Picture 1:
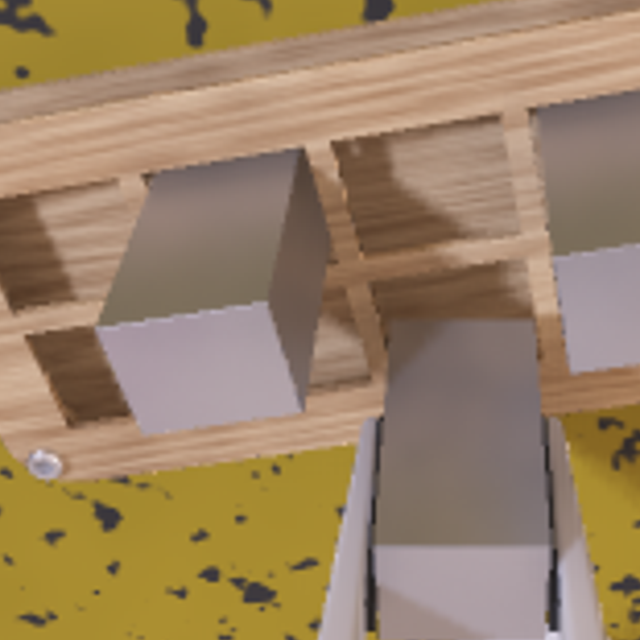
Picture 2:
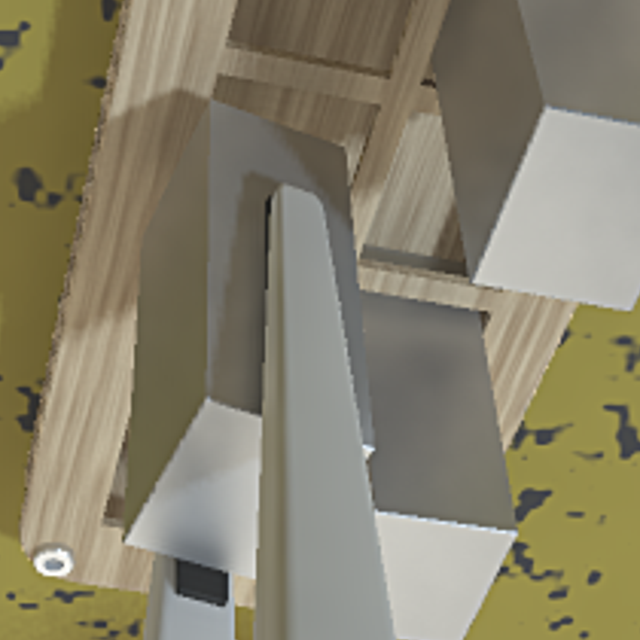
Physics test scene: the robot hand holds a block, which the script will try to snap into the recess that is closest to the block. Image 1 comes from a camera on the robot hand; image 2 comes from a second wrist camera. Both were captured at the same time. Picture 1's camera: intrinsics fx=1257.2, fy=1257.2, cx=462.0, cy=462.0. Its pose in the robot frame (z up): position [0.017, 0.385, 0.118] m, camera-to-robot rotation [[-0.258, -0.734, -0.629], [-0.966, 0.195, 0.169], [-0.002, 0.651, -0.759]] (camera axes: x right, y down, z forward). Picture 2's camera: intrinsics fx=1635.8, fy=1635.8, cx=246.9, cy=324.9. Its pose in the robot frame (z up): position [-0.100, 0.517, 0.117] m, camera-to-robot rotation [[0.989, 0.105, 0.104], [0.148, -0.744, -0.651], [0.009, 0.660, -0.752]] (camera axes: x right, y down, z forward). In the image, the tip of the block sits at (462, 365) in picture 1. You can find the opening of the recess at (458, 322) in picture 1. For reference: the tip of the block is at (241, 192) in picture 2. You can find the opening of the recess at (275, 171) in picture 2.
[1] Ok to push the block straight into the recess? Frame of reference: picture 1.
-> Not yet. Turn the block 10 deg counterclockwise, as seen from its back end. Shift the block 3.8 mm toward the camera. Then guide it straight in.
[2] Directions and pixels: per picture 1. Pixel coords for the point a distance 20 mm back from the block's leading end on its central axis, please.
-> (462, 457)
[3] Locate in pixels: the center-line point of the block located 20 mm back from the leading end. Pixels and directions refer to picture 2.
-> (242, 313)
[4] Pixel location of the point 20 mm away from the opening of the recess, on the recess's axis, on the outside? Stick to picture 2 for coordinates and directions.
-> (280, 287)
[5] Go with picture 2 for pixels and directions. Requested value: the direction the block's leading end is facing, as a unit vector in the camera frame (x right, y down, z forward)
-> [-0.01, -0.66, 0.75]
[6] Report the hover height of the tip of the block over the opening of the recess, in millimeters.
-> 5.1
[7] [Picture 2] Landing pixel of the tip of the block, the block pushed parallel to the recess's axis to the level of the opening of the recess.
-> (241, 165)
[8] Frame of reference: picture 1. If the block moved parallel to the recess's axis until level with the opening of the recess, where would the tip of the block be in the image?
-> (462, 344)
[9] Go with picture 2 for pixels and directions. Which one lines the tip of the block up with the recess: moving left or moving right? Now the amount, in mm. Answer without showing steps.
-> 3.8 mm right
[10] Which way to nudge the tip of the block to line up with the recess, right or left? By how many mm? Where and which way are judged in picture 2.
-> 3.8 mm right
